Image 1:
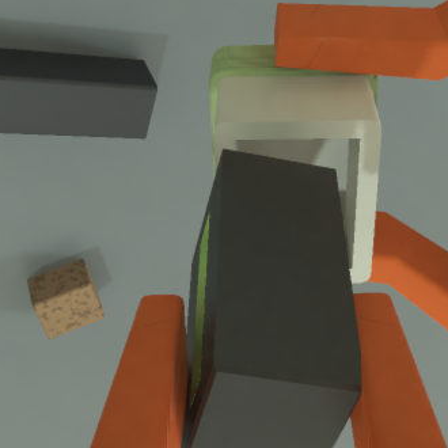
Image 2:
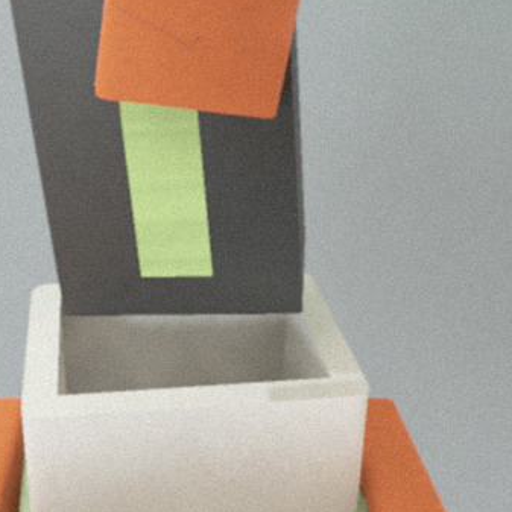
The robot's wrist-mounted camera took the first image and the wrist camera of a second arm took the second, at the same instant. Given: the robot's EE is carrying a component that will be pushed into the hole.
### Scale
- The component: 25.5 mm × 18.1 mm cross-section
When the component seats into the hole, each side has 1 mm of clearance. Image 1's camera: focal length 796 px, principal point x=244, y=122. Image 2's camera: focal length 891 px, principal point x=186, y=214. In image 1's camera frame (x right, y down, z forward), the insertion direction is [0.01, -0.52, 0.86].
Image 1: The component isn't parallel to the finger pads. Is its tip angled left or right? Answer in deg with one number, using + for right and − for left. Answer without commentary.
0
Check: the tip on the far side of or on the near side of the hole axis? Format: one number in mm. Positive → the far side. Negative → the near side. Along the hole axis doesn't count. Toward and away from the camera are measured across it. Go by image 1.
-1.7
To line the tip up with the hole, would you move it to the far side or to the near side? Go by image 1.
Far side
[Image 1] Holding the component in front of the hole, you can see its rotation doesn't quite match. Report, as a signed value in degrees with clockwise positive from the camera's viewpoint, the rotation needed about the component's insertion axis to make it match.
-14 degrees
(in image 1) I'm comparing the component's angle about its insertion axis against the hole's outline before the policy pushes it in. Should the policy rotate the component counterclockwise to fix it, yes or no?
Yes.
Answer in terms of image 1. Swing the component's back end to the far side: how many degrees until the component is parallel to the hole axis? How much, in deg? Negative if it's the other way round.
-5
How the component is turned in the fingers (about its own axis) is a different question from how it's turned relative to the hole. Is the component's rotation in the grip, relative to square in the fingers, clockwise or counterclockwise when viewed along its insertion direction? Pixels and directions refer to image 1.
Clockwise
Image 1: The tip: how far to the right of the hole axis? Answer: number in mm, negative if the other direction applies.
-6.1
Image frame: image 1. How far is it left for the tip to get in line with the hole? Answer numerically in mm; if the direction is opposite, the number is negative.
-6.1
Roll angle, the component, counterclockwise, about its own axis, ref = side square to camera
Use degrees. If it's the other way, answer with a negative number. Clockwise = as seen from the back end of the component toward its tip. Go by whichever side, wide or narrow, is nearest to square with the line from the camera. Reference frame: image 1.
-14
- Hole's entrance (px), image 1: x=296, y=207
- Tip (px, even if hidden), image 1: x=260, y=215
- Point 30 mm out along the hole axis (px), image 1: x=306, y=340
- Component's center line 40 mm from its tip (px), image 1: x=264, y=437
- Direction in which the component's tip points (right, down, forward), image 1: [0.00, -0.59, 0.80]
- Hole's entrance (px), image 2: x=185, y=334
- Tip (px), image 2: x=192, y=276
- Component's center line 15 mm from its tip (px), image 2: x=179, y=153
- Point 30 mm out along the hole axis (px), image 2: x=185, y=65
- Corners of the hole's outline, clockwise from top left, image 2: x=59, y=297, x=287, y=284, x=331, y=378, x=56, y=396
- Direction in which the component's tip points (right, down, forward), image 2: [0.09, 0.91, 0.41]
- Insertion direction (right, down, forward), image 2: [0.00, 0.92, 0.40]
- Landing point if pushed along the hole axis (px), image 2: x=192, y=306
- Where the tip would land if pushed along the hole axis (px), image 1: x=260, y=200
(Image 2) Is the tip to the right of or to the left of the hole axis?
Right
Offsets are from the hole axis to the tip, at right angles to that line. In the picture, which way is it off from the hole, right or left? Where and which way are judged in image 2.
right
